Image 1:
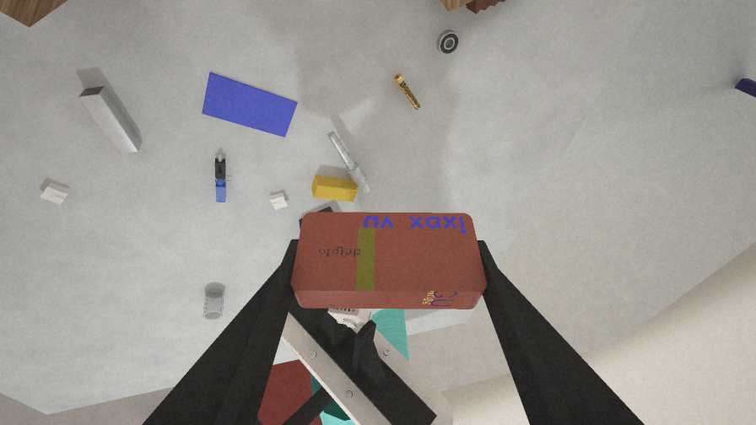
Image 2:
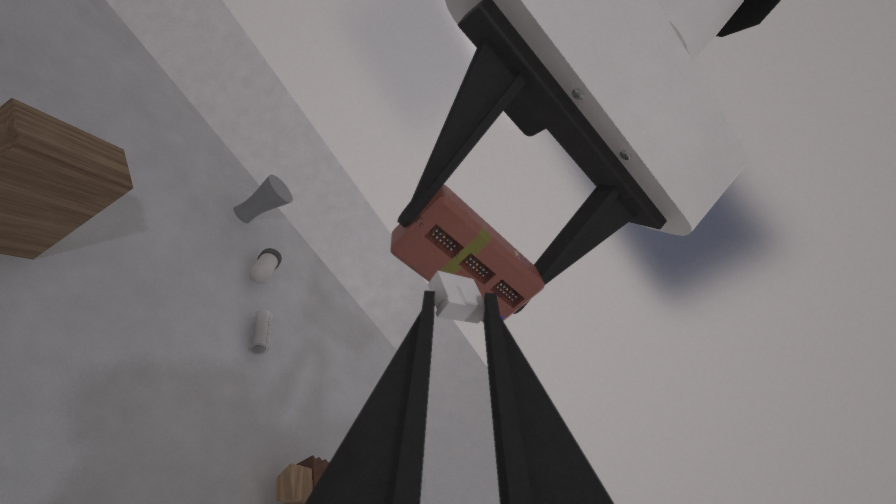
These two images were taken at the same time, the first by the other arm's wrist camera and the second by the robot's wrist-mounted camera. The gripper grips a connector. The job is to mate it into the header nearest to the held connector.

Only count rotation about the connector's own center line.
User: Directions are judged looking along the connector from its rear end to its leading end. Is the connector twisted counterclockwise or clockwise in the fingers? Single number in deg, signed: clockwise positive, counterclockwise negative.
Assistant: 32
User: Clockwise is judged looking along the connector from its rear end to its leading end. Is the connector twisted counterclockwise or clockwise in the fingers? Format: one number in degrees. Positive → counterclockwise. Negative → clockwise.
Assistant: -32
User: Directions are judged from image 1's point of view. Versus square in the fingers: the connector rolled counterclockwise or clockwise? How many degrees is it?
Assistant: counterclockwise, 32°
